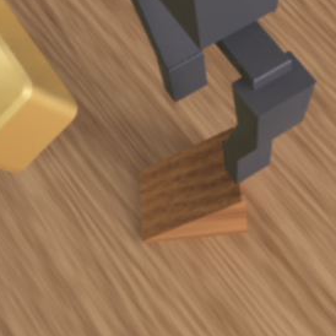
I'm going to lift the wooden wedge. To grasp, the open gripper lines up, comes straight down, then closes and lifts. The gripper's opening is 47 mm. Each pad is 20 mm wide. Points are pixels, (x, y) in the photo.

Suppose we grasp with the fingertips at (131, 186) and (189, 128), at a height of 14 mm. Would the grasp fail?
Yes
